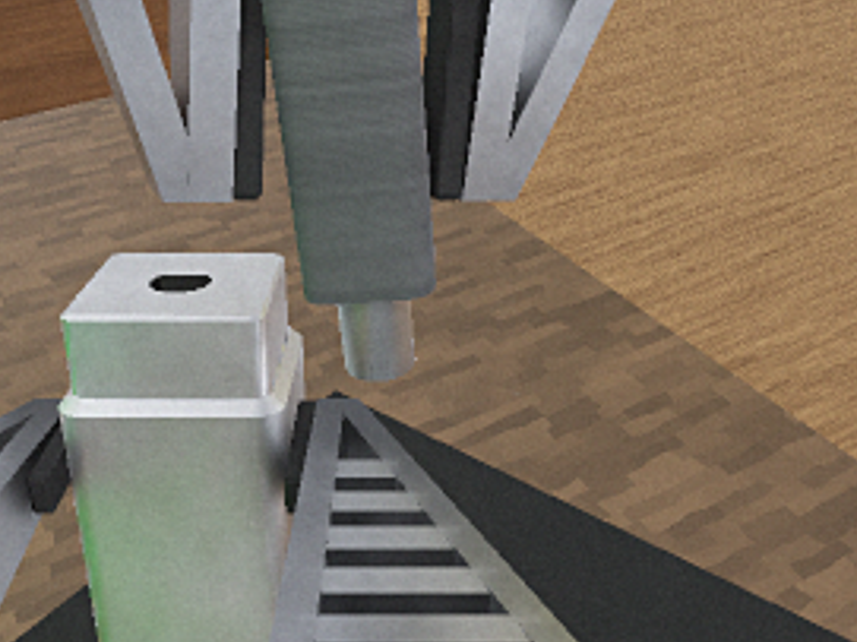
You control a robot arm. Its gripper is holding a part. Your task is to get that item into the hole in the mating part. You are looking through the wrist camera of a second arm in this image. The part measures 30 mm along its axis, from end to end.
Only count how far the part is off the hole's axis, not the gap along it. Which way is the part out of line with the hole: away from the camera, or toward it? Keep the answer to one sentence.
It is out of line toward the camera.
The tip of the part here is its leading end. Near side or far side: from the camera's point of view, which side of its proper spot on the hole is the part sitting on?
Near side
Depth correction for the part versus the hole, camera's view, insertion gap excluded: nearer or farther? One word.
farther
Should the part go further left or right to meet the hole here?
left
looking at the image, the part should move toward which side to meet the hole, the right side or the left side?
the left side
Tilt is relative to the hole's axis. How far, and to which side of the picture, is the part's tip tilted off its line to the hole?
5° to the right
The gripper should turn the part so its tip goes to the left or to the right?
So the tip goes to the left.
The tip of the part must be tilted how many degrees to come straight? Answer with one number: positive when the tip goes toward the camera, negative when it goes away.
+5°
